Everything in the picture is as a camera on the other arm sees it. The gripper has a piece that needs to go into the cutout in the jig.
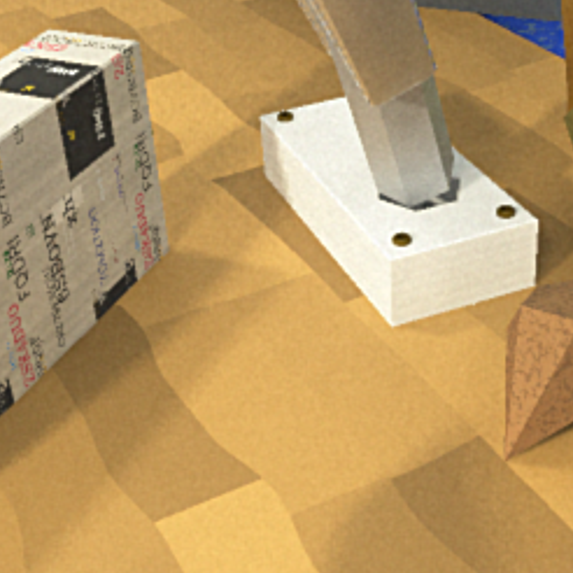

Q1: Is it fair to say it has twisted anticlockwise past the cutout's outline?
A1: No
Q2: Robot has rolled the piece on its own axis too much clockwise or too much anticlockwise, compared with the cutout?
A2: clockwise
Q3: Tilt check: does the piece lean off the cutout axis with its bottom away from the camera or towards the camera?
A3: Away
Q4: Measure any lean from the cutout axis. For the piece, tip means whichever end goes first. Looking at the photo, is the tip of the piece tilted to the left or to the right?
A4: To the right.
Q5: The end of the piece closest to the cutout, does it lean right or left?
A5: It leans right.
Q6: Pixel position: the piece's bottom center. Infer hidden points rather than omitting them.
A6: (415, 174)
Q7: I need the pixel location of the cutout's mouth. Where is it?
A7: (419, 188)
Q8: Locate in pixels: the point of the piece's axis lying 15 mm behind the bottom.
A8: (403, 132)
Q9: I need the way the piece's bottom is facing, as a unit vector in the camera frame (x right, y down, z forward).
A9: [0.24, 0.57, 0.79]
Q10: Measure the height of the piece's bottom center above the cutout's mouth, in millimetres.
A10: 3.9
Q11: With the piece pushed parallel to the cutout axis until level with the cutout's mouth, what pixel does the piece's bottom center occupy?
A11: (416, 188)
